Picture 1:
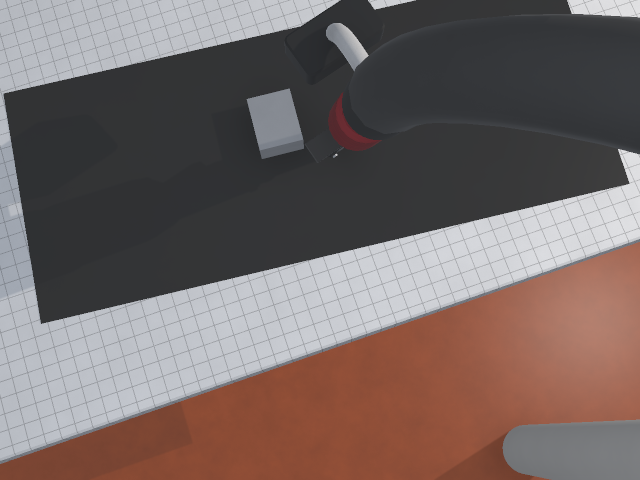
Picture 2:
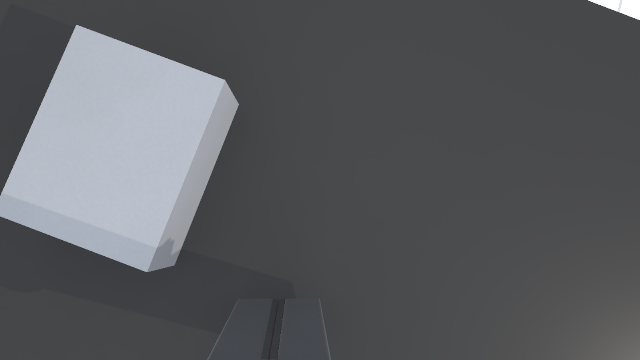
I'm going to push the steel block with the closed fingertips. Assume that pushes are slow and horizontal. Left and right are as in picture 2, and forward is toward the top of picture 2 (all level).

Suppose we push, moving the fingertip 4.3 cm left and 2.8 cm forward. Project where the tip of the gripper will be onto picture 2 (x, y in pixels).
(123, 220)

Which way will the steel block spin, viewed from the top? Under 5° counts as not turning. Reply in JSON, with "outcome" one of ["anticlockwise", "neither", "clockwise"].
{"outcome": "clockwise"}

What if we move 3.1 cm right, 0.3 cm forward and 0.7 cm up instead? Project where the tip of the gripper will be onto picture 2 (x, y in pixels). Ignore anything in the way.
(395, 314)

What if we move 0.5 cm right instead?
(296, 322)
